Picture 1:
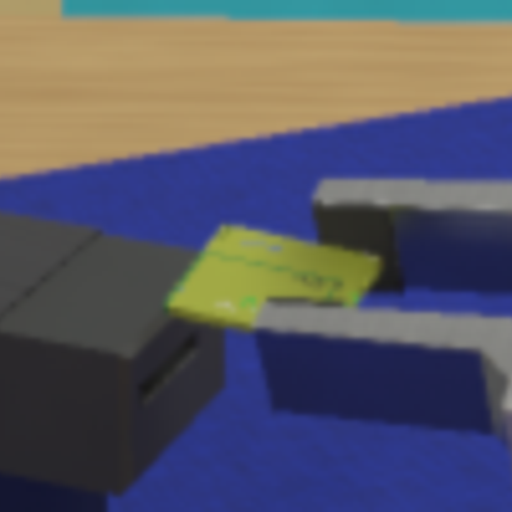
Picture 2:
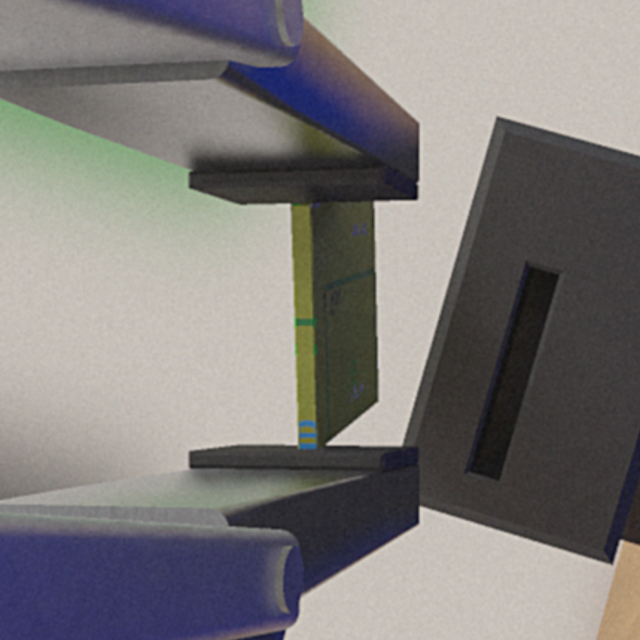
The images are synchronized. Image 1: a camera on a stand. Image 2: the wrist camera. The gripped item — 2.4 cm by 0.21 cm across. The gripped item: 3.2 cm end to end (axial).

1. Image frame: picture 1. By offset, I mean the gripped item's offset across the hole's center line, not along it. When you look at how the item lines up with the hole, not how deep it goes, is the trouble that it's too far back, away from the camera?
No

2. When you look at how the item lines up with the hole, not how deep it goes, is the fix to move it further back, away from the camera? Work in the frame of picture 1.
Yes

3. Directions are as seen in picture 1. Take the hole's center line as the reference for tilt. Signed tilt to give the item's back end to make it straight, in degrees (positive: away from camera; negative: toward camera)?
+5°

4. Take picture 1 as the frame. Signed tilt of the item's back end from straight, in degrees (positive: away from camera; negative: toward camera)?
-5°

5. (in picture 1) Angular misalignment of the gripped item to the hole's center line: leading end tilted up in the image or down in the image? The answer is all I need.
up

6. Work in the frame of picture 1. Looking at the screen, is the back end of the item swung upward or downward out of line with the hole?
downward

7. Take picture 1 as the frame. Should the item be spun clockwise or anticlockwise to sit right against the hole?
clockwise

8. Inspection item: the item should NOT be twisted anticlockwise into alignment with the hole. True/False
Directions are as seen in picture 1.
True
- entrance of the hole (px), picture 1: (169, 367)
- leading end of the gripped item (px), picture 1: (193, 268)
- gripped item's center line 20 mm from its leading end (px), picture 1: (293, 290)
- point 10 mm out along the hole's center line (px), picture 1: (220, 377)
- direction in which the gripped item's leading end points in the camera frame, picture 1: [-0.91, -0.24, 0.33]
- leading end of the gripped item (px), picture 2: (368, 300)
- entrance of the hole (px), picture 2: (513, 374)
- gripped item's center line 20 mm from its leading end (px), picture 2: (331, 316)
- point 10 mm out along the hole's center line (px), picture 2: (507, 378)
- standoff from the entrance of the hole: 3.3 mm
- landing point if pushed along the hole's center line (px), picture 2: (373, 300)
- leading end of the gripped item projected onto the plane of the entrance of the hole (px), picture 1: (176, 265)
